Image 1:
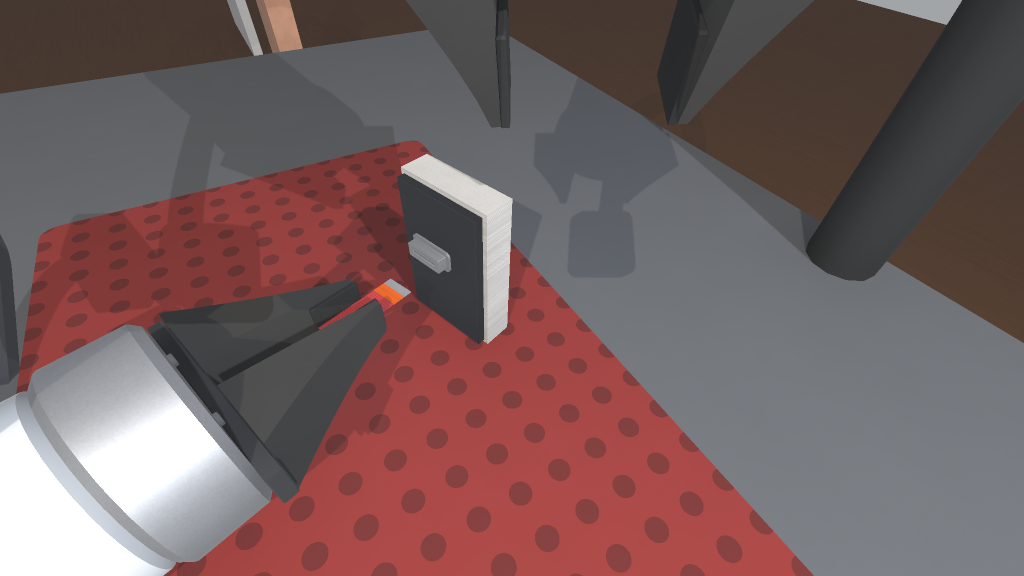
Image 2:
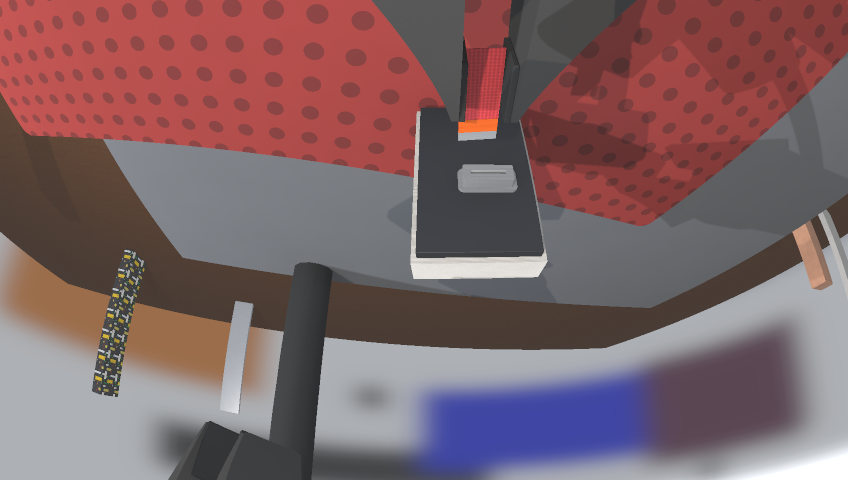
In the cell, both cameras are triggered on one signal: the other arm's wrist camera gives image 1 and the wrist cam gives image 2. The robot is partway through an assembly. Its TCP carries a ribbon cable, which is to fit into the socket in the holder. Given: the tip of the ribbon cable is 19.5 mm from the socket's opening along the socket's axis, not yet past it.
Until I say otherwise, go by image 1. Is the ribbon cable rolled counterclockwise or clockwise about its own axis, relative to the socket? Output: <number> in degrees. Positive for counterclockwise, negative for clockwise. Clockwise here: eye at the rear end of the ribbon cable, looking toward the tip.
5
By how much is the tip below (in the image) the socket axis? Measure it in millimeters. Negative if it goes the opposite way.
4.7
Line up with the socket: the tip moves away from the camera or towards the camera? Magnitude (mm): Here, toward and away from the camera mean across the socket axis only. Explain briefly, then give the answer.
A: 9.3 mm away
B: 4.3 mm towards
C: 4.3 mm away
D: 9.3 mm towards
Image 1: tip at [400, 285], socket at [423, 258]
Image 2: tip at [476, 138], socket at [488, 171]
Let g be the gap along the axis, d the offset away from image 1's camera, and s the offset downward in image 1
s ≈ 4.7 mm
In image 1 it looks 15.6 mm out along the axis: 0.9 g + 0.44 d - 0.01 s = 15.6
In image 2 it looks -6.2 mm across the axis (right is positive): 0.49 d - 0.87 s = -6.2
Solving: g = 19.5 mm, d = -4.3 mm
Answer: C
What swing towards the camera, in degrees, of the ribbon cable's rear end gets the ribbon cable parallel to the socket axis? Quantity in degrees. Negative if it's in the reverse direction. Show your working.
If it were straight, the ribbon cable would be seen about 68° from end-on
It's seen about 68° from end-on
Its rear end leans 68 - 68 = 0°
Answer: 0
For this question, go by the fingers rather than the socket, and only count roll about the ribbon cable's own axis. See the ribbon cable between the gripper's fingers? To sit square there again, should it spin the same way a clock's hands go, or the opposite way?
It should spin the same way as a clock's hands, by 5°.
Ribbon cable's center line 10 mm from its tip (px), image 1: [383, 297]
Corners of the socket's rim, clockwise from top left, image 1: [413, 250], [433, 264], [433, 265], [413, 252]
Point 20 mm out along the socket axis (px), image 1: [390, 279]
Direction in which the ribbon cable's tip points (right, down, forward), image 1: [0.64, -0.54, 0.55]
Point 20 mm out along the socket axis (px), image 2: [493, 138]
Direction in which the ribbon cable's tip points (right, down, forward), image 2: [0.05, 0.48, 0.88]
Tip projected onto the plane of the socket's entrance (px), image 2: [473, 171]
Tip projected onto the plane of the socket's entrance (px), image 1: [432, 264]
